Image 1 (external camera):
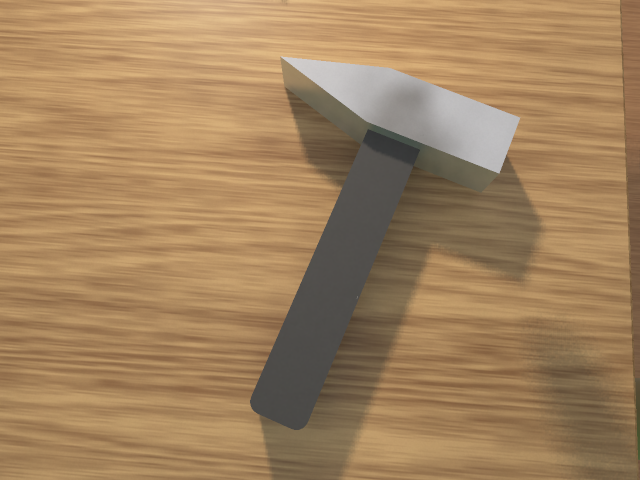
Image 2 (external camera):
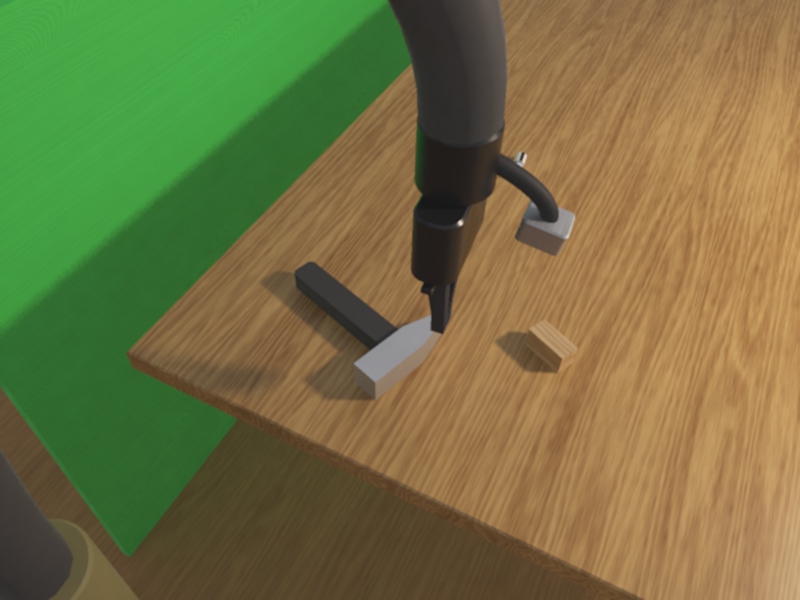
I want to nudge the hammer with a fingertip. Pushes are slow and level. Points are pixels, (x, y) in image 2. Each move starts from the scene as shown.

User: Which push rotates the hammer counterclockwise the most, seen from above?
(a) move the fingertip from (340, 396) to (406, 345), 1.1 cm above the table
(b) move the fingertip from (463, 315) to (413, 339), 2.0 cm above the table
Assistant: (b)

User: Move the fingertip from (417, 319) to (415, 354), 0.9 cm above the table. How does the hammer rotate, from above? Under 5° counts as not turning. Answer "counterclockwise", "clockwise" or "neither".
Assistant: clockwise

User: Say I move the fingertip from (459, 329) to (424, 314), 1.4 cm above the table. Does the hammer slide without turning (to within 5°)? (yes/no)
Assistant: no

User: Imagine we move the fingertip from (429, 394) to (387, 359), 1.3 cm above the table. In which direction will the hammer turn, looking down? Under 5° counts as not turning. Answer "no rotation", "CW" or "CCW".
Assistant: CW

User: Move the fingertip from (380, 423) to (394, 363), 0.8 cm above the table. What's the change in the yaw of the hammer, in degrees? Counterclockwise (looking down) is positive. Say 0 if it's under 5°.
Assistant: -15

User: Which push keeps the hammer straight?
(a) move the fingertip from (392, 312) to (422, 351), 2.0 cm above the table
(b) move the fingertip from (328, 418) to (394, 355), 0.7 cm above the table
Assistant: (b)

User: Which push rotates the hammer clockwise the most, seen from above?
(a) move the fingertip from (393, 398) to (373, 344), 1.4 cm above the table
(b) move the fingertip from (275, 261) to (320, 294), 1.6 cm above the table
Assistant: (a)
